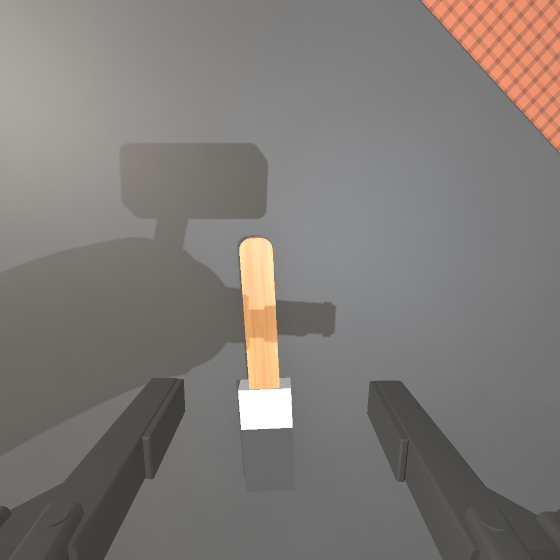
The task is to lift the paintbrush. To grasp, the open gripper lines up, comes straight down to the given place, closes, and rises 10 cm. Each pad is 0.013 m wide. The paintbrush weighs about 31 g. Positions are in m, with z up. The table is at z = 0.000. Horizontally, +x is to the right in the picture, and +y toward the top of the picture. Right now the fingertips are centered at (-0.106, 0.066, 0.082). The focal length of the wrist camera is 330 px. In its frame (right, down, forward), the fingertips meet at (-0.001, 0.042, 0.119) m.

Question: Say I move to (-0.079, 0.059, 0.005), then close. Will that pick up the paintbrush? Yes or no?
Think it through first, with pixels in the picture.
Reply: Open fingertips: (267, 334) and (378, 336)
Their height above the table: 0.005 m
Way in: a finger hits the paintbrush at (263, 328).
Answer: No

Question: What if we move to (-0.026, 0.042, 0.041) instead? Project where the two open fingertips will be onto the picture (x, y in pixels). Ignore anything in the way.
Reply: (372, 394) and (504, 396)

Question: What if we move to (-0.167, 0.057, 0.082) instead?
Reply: (19, 416) and (200, 418)
